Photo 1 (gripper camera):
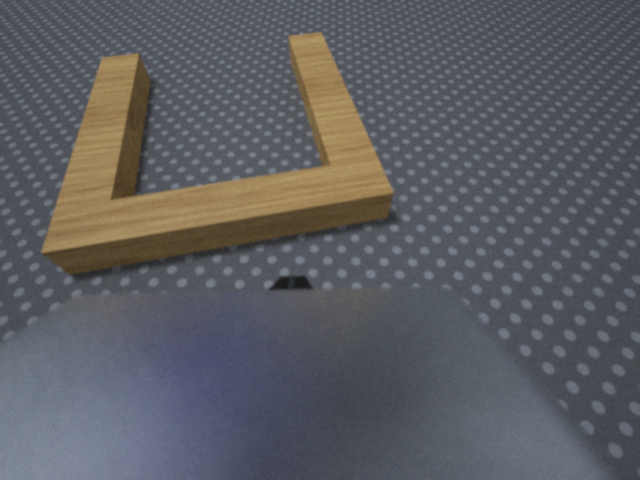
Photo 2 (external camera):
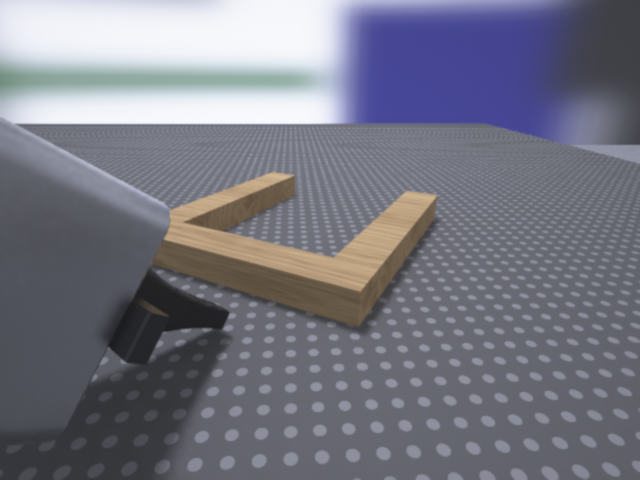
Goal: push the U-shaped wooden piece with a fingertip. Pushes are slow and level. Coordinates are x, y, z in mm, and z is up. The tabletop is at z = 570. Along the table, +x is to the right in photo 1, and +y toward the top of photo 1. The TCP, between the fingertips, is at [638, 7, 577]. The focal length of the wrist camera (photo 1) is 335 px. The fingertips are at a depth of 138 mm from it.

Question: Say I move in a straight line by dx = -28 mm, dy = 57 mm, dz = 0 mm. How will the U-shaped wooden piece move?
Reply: It slides along with almost no turn.

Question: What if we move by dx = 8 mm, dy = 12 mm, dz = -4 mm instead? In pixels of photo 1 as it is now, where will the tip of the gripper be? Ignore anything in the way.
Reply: [314, 263]

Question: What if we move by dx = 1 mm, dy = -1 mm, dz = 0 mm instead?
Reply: [295, 285]
